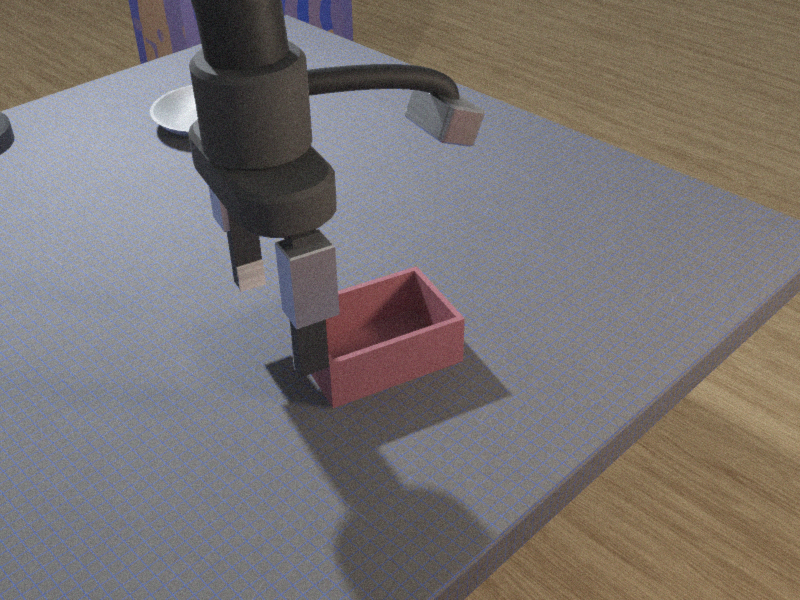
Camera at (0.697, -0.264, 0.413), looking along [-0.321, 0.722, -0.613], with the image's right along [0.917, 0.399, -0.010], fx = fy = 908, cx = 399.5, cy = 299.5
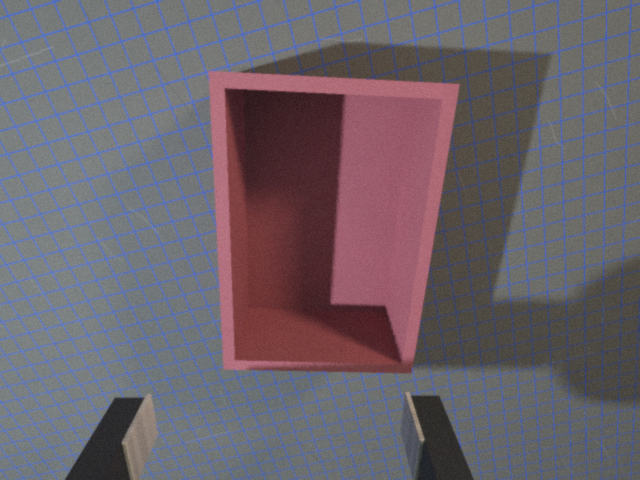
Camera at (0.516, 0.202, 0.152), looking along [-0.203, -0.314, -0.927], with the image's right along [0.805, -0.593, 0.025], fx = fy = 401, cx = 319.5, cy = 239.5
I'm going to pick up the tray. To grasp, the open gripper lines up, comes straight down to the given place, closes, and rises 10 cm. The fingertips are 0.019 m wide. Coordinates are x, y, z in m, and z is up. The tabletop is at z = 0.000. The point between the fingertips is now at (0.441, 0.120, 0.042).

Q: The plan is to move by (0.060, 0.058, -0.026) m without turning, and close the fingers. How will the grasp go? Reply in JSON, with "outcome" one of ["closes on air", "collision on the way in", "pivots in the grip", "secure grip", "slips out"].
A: {"outcome": "secure grip"}

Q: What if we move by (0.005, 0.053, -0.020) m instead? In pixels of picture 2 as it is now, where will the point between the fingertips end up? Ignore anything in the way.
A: (201, 274)

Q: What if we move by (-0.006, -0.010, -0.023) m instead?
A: (288, 391)

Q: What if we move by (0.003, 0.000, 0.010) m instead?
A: (284, 432)

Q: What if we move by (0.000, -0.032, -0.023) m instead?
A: (328, 415)
